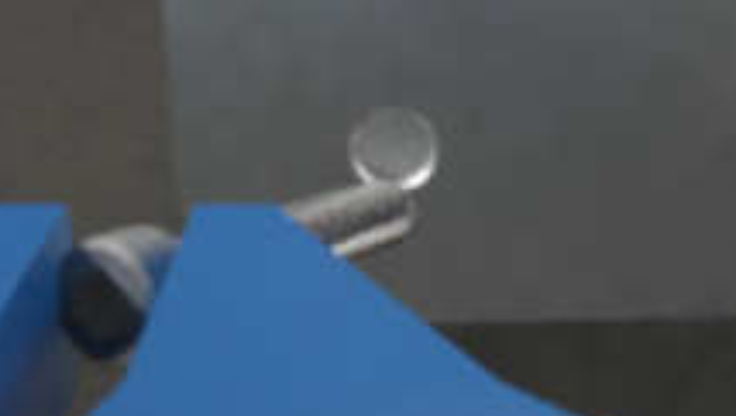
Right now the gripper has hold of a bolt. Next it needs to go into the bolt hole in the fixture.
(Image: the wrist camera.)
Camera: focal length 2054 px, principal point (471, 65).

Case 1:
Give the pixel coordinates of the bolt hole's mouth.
(393, 148)
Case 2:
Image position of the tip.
(387, 211)
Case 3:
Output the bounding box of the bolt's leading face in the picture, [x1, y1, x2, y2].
[359, 179, 415, 244]
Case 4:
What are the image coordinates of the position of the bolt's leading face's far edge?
(382, 243)
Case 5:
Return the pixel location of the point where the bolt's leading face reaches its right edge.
(415, 218)
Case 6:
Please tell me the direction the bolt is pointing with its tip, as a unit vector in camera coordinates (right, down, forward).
[0.49, -0.11, 0.86]
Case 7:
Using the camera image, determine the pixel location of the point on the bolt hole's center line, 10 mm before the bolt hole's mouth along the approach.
(389, 195)
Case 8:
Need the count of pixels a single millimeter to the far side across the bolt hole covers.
11.6
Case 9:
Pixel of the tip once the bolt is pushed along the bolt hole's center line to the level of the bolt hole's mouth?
(393, 139)
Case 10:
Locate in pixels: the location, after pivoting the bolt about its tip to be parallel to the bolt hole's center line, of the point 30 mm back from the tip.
(370, 405)
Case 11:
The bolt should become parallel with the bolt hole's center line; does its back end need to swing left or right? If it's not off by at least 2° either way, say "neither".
Right
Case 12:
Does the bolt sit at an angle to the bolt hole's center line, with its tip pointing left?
No
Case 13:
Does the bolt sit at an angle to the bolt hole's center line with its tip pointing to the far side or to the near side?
Far side
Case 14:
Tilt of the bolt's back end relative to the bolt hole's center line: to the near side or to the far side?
Near side
